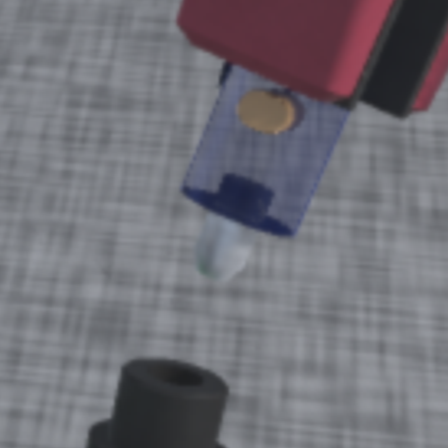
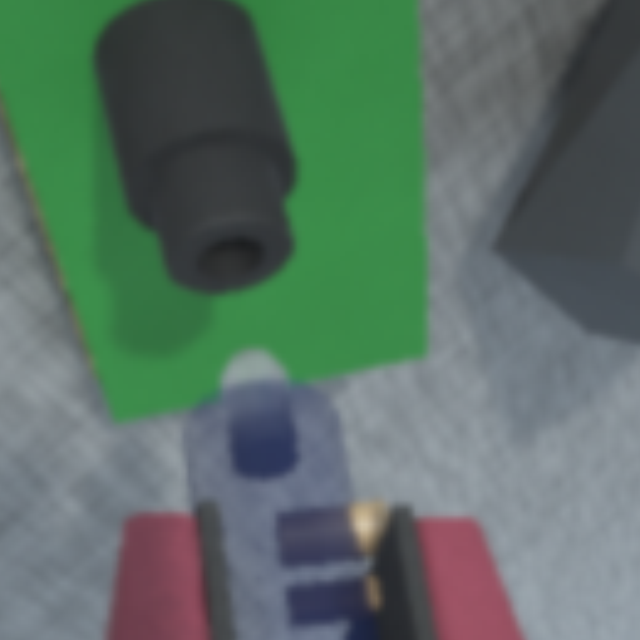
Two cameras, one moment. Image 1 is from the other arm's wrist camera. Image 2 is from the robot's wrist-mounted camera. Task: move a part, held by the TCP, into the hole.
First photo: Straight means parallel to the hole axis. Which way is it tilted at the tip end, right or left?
left
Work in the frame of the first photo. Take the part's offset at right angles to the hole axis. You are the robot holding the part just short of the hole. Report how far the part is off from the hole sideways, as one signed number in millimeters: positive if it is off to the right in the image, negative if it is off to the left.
+1 mm
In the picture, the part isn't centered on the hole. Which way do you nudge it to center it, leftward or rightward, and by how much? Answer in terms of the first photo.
Leftward, 1 mm
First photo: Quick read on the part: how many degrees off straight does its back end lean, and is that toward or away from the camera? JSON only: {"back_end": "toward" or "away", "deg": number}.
{"back_end": "away", "deg": 2}
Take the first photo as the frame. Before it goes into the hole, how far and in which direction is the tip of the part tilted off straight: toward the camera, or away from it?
2° toward the camera
